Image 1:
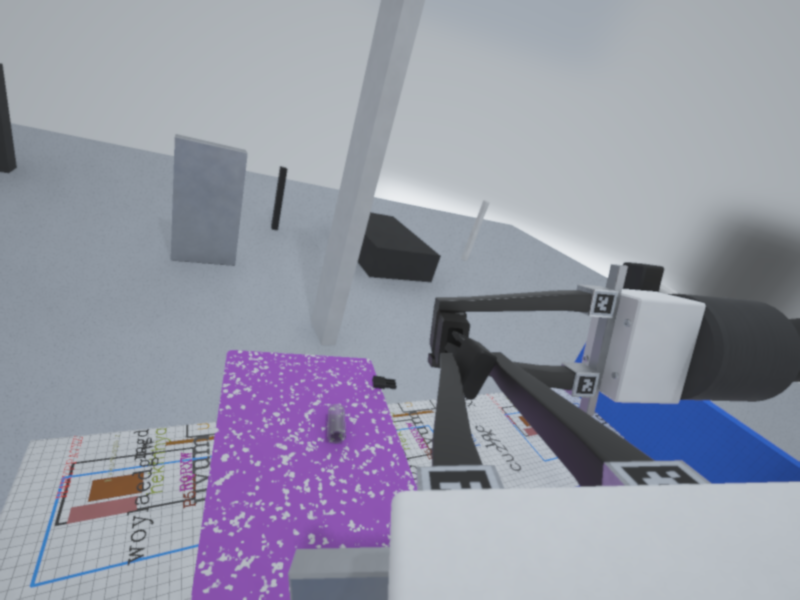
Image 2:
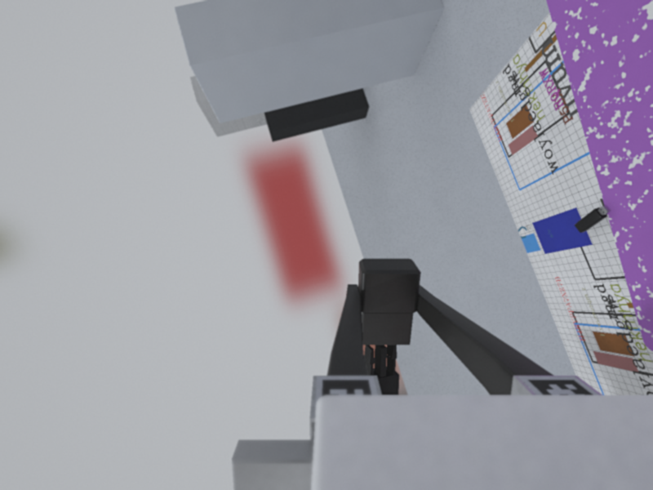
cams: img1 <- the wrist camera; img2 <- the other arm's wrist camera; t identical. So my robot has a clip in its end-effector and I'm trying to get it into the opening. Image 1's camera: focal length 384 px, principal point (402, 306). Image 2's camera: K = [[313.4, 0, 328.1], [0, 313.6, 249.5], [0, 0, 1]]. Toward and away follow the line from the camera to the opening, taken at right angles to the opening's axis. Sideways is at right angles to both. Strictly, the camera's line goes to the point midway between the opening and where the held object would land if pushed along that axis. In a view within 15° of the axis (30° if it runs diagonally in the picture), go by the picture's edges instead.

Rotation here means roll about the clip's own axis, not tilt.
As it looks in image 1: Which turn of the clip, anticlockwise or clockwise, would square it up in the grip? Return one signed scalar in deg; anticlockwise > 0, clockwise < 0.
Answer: 29
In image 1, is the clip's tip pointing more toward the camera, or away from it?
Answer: Away
